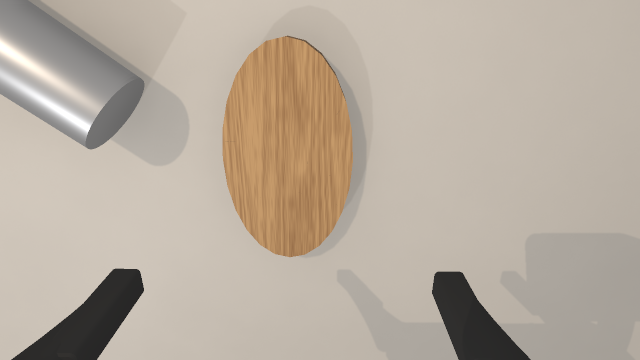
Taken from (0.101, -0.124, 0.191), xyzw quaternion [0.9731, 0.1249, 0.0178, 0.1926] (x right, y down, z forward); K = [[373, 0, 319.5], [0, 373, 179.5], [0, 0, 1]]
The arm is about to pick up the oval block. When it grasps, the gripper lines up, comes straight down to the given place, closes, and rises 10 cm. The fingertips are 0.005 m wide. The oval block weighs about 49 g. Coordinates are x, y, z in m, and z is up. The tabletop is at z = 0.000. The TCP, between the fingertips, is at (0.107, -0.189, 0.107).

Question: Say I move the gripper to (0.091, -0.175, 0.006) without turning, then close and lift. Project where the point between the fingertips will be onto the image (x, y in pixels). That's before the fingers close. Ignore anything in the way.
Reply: (280, 126)

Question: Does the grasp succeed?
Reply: Yes
